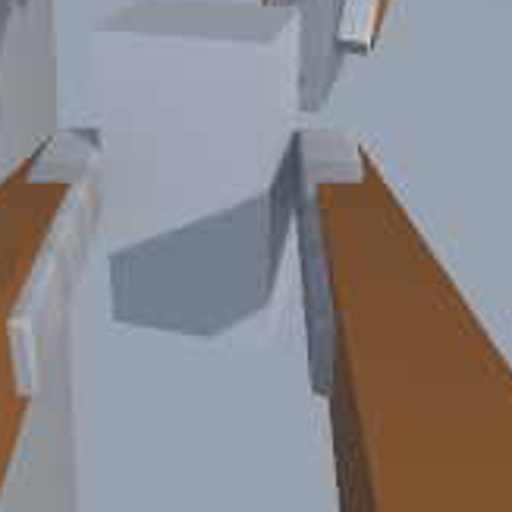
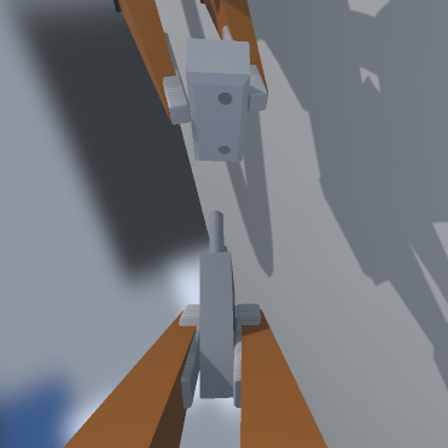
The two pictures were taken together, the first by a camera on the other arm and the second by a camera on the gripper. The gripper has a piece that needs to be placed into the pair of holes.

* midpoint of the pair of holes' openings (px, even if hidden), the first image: (211, 132)
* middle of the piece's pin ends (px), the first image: (293, 52)
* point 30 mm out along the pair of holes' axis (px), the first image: (264, 63)
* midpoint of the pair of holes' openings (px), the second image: (224, 127)
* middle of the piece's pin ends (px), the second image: (219, 231)
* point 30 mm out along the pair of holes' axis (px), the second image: (225, 195)
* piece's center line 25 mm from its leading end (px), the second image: (220, 302)
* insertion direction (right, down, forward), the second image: [-0.03, -0.95, 0.31]
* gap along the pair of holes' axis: 43.1 mm
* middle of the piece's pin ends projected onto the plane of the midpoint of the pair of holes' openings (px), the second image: (218, 131)
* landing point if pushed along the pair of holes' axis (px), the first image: (226, 147)
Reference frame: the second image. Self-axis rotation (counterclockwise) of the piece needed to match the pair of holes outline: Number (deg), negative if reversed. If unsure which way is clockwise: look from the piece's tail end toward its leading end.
-4
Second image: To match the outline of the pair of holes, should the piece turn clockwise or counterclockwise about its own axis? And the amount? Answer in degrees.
4° clockwise
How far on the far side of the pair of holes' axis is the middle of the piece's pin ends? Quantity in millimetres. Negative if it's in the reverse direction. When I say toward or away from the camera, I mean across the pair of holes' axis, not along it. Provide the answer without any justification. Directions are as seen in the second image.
2.0
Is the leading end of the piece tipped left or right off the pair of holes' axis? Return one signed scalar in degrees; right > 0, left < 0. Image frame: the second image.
-1
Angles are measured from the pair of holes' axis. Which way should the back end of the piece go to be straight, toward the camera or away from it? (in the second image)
Toward the camera, by 2°.
